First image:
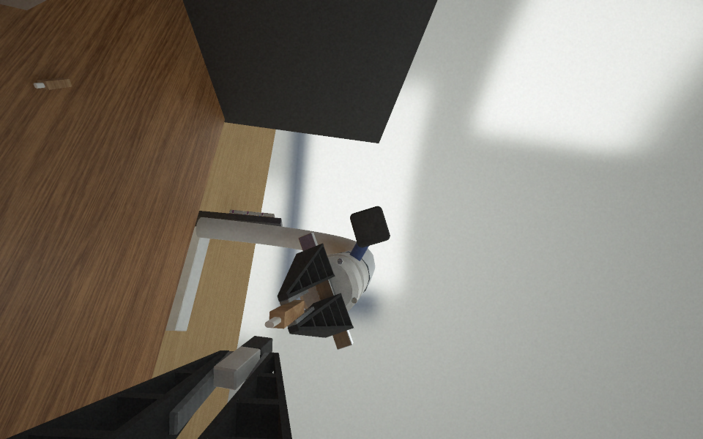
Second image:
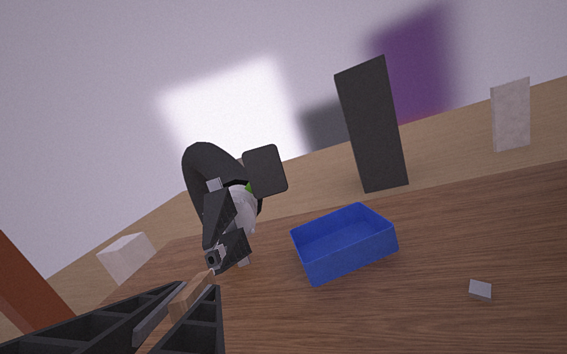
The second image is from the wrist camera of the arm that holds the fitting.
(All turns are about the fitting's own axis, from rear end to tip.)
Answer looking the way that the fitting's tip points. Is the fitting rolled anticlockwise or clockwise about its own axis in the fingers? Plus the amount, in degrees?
Anticlockwise, 22°
